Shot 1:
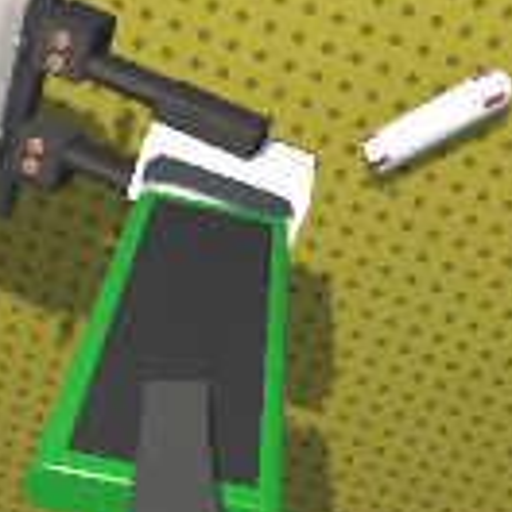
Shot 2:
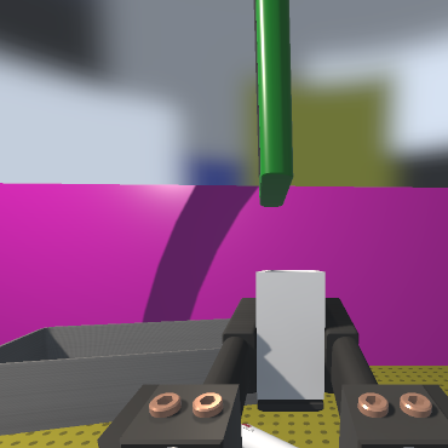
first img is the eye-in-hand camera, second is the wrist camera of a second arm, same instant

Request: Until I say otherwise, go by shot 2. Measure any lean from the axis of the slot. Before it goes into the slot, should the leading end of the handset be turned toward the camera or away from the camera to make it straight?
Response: away

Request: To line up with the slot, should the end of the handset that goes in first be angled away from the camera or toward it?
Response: away

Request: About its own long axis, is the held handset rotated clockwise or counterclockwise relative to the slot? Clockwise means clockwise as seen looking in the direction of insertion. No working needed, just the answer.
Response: Counterclockwise

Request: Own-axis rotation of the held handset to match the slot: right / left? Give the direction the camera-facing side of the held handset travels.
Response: Left

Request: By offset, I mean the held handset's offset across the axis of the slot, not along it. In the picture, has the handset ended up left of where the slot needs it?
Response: Yes

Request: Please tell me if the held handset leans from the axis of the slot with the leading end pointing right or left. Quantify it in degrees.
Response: 1.3° right

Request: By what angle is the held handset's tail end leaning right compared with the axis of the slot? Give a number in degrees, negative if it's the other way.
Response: -1.3

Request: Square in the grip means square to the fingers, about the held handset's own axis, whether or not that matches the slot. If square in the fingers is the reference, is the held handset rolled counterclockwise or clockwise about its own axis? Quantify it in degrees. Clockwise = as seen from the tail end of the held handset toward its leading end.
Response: 9.2° clockwise
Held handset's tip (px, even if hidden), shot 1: (212, 219)
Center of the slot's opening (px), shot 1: (218, 198)
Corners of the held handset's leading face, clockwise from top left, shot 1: (140, 187), (290, 221), (282, 250), (134, 217)
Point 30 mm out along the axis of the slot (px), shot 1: (206, 238)
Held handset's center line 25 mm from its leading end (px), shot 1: (204, 256)
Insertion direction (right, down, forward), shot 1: [0.08, -0.51, 0.85]
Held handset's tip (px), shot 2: (273, 193)
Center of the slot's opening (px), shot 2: (290, 270)
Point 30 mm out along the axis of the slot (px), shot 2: (290, 193)
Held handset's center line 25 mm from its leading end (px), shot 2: (272, 127)
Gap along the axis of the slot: 29.6 mm
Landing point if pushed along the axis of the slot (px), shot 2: (274, 270)
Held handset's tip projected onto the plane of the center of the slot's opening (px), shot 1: (223, 181)
